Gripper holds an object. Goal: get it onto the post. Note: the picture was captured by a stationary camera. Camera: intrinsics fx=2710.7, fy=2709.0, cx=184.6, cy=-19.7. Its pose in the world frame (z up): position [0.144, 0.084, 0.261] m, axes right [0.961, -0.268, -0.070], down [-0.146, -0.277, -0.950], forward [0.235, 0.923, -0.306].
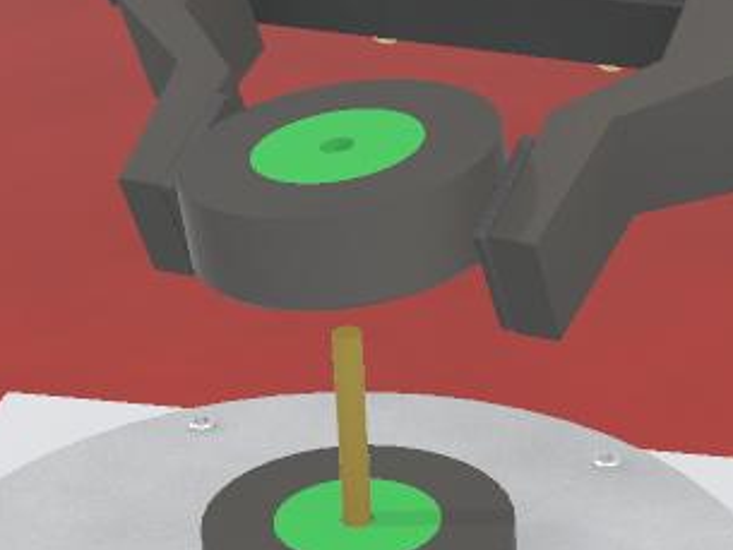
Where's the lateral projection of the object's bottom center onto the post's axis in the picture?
[341, 232]
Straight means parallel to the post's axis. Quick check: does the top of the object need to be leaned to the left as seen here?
No.
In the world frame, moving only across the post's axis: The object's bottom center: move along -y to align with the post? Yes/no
No
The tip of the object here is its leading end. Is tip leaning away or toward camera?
away
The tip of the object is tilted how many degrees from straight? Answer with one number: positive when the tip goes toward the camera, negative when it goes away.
-2°
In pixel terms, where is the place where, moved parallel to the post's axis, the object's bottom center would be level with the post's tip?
[359, 337]
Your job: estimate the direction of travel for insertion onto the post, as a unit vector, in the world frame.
[0.00, 0.00, -1.00]
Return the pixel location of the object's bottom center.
[353, 237]
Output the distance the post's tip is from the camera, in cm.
35.2 cm
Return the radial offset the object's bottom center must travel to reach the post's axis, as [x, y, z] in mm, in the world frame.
[-1.0, 2.1, 0.0]
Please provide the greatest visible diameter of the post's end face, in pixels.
30 px
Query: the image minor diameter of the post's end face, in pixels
13 px
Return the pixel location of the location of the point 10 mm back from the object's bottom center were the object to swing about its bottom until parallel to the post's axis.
[349, 163]
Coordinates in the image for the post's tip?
[346, 332]
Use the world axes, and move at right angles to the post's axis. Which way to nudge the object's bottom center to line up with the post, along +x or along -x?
-x
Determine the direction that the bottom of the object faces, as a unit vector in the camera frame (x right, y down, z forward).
[0.18, 0.93, 0.32]
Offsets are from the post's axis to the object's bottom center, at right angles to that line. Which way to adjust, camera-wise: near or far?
Far.
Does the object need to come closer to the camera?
No.
